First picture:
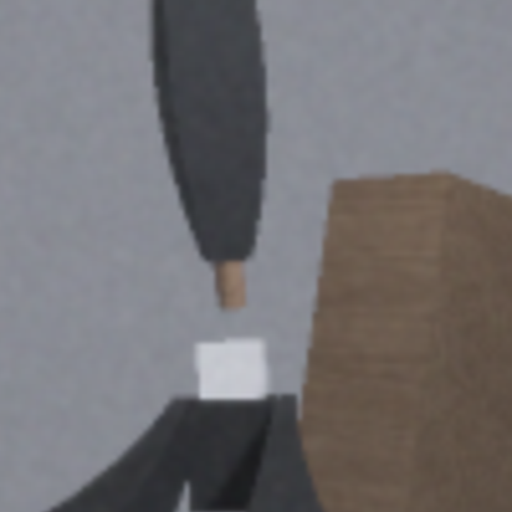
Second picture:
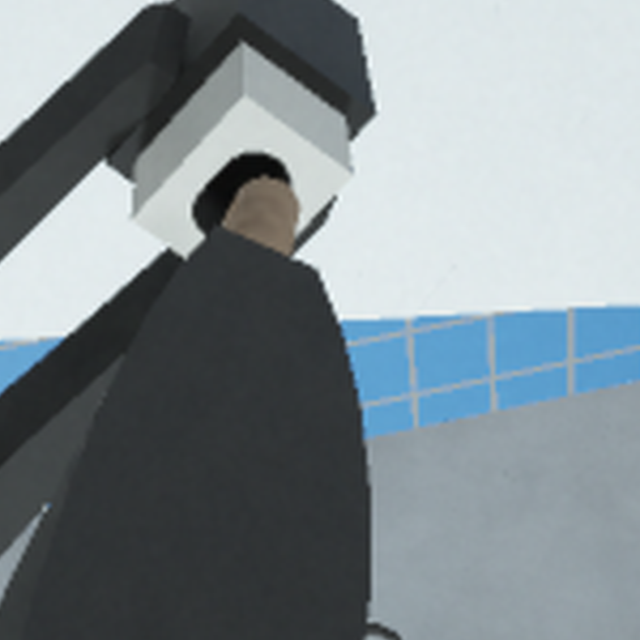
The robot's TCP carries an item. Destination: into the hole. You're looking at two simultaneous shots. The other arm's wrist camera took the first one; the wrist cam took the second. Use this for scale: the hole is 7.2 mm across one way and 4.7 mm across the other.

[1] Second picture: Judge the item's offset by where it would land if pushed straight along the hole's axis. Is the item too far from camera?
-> No
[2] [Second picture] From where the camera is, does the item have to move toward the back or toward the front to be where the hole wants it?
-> back
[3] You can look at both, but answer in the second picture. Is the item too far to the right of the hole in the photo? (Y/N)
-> Y
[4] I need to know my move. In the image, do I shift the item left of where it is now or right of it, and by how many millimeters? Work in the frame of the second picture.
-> Left of it, 1 mm
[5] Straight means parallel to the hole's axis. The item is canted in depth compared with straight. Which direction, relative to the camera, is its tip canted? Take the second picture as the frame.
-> Toward the camera
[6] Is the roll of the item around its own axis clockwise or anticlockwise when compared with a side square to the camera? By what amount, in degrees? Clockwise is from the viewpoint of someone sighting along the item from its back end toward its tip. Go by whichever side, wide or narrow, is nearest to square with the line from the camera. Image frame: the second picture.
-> 12° clockwise
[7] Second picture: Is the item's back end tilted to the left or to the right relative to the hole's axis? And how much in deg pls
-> 10° left
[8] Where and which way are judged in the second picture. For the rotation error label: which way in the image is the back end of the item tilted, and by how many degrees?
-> Left, 10°
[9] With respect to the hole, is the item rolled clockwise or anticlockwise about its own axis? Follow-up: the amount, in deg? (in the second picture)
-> 16° anticlockwise
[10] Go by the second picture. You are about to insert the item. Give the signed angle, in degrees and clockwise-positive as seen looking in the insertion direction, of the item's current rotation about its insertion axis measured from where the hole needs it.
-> -16°
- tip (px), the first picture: (232, 306)
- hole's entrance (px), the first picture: (233, 342)
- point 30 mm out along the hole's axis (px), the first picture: (228, 136)
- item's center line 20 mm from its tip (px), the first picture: (217, 170)
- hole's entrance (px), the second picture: (241, 198)
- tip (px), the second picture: (260, 217)
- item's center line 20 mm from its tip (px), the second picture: (204, 449)
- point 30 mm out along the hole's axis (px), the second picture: (251, 511)
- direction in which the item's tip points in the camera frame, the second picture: [0.16, -0.56, 0.81]
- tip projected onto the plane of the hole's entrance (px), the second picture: (258, 176)
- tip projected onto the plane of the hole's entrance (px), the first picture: (233, 342)
